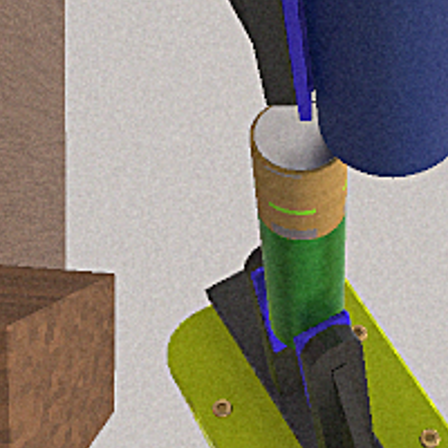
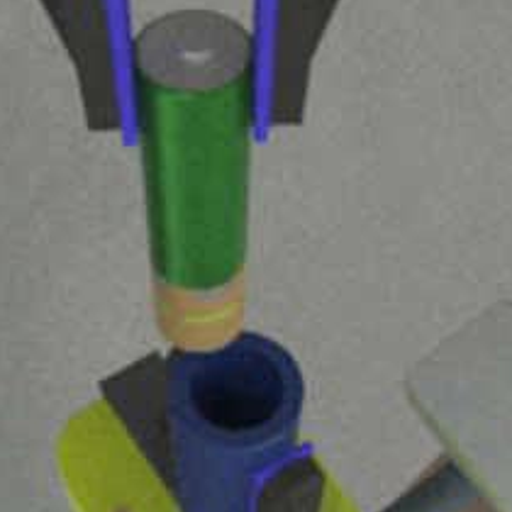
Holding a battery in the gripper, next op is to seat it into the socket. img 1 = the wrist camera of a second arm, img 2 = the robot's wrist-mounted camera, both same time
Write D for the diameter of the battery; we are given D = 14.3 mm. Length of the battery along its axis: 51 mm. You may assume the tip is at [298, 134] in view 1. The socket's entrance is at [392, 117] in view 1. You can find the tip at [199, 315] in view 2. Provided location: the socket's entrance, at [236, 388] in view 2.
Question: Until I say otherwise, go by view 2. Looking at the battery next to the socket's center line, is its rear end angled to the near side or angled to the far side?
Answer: far side
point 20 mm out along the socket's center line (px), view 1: [393, 202]
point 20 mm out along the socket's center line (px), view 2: [239, 320]
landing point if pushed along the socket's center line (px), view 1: [297, 129]
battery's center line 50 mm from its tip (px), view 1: [306, 319]
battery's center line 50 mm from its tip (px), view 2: [193, 49]
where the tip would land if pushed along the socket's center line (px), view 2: [199, 319]
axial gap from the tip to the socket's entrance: 1.1 mm
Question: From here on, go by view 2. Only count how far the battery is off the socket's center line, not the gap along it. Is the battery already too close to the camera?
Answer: No
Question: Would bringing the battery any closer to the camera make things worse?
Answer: No
